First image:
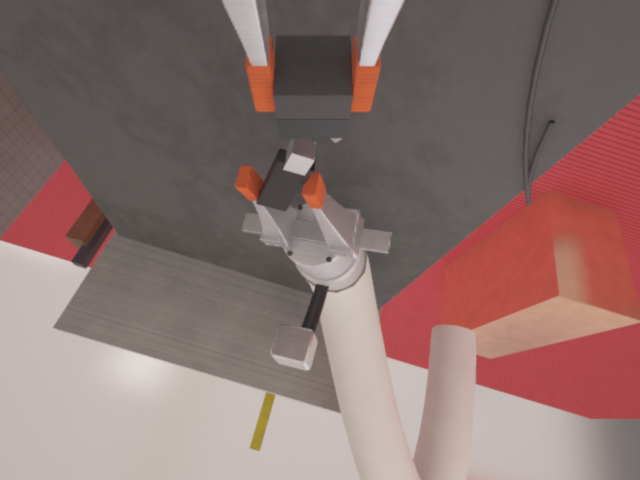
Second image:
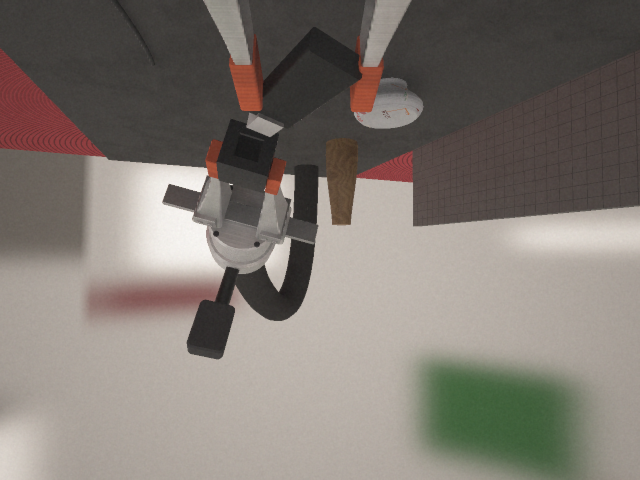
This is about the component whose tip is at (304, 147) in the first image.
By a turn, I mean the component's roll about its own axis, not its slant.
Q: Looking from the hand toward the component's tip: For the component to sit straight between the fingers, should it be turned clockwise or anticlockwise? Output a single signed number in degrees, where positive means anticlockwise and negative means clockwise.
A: 11
